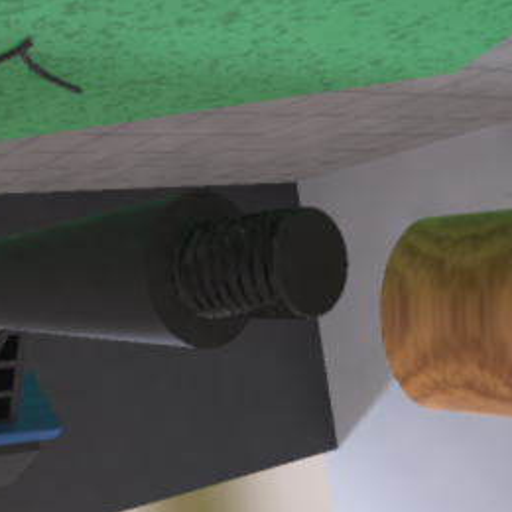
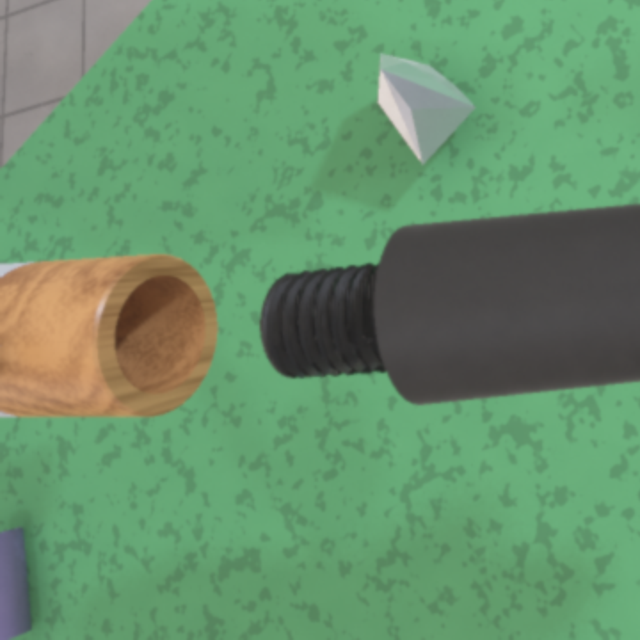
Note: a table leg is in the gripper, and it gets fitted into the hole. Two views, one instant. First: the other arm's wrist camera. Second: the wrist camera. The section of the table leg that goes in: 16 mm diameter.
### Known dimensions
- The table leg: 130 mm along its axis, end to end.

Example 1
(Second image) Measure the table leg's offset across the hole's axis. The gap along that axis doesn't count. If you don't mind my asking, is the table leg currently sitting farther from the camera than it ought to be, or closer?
farther
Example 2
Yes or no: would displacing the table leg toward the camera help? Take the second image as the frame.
Yes
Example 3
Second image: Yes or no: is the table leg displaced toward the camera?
No
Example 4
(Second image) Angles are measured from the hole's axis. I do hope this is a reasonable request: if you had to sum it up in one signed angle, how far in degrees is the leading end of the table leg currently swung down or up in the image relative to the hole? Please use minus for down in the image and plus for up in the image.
-3.2°
